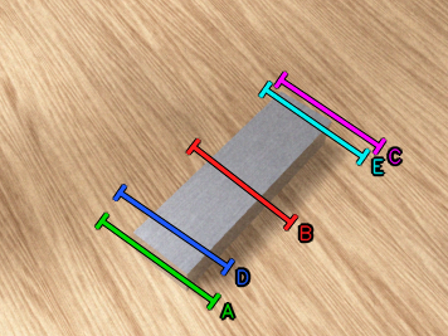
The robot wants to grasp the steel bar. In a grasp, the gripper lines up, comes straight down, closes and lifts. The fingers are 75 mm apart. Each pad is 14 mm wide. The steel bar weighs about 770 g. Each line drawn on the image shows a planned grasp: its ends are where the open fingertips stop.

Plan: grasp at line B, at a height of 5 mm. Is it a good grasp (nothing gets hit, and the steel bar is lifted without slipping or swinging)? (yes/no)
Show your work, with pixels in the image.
Open fingertips: (193, 146) and (290, 222)
Way in: clear.
The fingers overlap it by 15 mm from their tips.
Width at the pads: 37 mm
Once gripped, the pads press on it head-on.
Weight: about 770 g
Center of mass: (237, 184), 5 mm horizontally from the middle of where it's gripped
The pads can hold that.
Answer: yes
